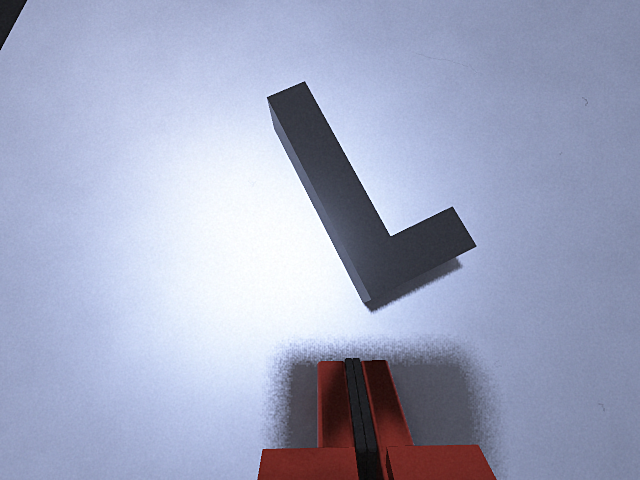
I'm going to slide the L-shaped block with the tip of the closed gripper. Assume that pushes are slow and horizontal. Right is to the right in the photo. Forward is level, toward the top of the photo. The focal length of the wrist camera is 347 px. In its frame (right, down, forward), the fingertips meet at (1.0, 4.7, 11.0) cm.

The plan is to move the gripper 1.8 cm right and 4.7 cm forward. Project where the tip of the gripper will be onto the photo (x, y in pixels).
(402, 243)

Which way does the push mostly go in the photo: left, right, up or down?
up

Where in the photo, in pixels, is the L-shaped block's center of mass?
(354, 205)

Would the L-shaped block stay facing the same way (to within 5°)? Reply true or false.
false

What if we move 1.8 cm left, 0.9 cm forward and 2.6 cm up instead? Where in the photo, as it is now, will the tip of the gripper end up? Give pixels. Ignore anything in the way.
(287, 370)

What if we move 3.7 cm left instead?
(234, 388)
